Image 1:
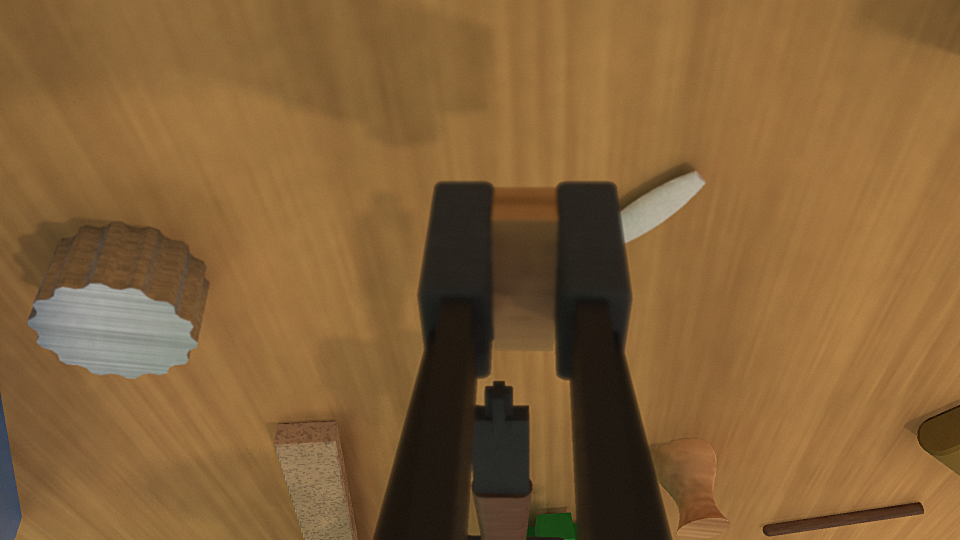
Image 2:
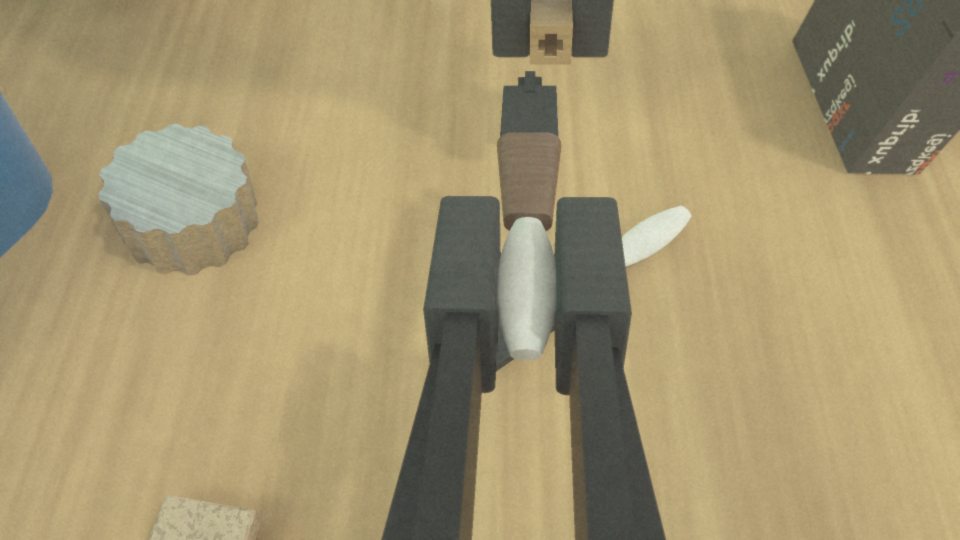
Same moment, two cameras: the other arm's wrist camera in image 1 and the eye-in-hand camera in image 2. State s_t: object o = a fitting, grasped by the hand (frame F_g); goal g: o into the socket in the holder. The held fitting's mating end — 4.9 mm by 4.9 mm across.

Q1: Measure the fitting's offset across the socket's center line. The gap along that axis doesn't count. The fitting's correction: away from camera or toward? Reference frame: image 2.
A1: Toward the camera.
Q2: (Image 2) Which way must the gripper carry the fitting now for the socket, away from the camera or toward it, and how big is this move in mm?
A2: Toward the camera, 1 mm.
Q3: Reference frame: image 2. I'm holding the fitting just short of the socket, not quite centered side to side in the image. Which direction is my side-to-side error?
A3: Leftward.
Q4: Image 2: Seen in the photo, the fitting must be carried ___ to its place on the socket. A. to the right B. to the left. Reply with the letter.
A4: A
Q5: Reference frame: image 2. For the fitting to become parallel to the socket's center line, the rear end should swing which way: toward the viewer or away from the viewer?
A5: Away
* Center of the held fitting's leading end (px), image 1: (498, 389)
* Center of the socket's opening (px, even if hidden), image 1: (523, 331)
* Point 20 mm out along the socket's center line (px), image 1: (523, 417)
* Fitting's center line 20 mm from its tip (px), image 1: (501, 469)
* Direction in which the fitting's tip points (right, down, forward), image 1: [-0.04, -0.84, -0.54]
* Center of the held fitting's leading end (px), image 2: (529, 80)
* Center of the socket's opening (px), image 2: (550, 45)
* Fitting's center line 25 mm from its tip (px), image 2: (528, 147)
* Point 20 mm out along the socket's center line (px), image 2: (550, 94)
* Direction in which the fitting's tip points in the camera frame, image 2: [0.06, -0.66, 0.74]
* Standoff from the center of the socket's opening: 14 mm
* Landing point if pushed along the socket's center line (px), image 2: (531, 48)
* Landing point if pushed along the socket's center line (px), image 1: (497, 328)
